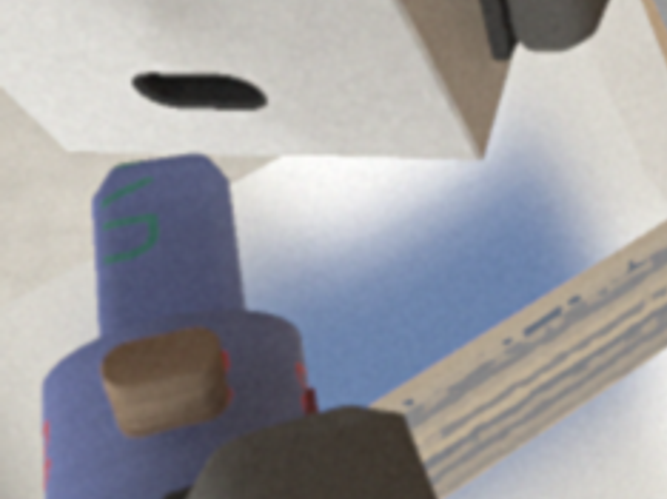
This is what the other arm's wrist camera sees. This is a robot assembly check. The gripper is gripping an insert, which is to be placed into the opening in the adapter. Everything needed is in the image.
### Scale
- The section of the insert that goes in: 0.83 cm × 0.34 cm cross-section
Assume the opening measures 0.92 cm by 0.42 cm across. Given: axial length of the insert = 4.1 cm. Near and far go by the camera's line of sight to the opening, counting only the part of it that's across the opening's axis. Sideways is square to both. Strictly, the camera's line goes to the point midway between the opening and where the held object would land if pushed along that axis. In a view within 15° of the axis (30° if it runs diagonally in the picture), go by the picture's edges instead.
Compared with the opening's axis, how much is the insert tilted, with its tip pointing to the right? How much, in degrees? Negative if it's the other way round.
-22

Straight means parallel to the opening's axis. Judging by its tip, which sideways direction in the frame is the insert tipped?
Left

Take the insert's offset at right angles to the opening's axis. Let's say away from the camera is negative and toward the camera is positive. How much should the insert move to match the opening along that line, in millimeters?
-2.7 mm

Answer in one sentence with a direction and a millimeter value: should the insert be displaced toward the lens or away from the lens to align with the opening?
It should be displaced 2.7 mm away from the lens.

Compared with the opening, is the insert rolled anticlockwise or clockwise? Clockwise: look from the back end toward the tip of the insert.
Clockwise
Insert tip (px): (160, 167)
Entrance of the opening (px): (200, 91)
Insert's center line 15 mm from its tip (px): (177, 358)
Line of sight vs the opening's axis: 62 deg
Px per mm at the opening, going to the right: 14.7
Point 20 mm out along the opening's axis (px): (81, 339)
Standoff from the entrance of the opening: 8.1 mm
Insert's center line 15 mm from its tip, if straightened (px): (61, 371)
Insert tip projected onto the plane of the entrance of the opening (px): (204, 74)
